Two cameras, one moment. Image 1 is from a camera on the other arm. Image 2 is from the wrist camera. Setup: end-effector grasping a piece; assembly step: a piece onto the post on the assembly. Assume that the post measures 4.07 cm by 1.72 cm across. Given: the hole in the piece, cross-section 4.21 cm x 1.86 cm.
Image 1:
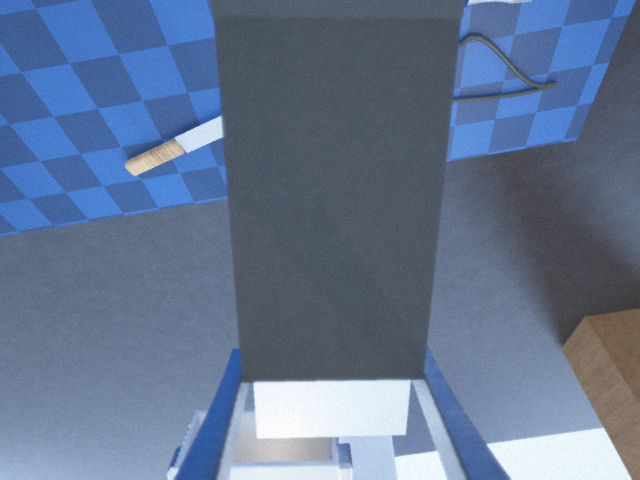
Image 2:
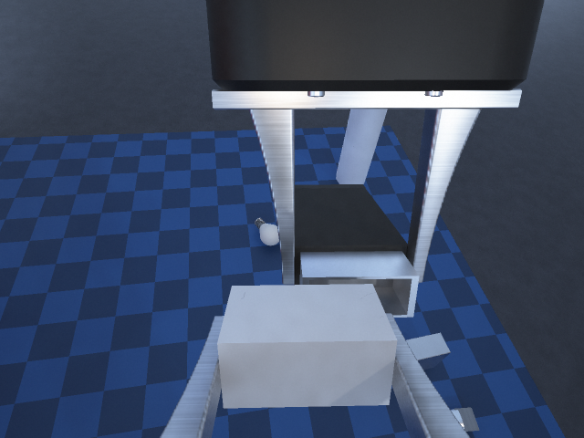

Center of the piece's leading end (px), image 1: (261,435)
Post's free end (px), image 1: (330,413)
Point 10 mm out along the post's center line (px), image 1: (329,439)
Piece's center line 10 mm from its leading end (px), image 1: (262,460)
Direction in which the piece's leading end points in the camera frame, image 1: [0.00, -0.94, -0.33]
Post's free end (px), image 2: (359,297)
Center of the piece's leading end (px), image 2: (302,312)
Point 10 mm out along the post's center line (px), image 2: (365,314)
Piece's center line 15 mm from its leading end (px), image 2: (304,343)
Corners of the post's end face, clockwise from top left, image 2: (302,277), (419,275), (413,317), (302,318)
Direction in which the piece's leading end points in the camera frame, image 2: [-0.02, -0.36, 0.93]
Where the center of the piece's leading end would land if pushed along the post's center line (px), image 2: (301,299)
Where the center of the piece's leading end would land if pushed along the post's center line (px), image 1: (259,413)
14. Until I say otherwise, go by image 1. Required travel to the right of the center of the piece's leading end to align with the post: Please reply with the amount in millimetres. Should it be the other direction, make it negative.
20.8
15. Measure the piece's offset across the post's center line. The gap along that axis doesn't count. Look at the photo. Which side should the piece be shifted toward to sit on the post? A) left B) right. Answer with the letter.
B
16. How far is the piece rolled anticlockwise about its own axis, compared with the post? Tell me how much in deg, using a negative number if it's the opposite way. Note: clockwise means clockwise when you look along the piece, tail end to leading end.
0
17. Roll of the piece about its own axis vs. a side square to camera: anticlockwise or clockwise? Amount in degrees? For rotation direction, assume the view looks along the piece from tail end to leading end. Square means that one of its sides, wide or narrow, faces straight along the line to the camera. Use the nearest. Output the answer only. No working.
Anticlockwise, 9°
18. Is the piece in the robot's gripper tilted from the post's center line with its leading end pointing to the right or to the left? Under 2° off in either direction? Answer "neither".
neither
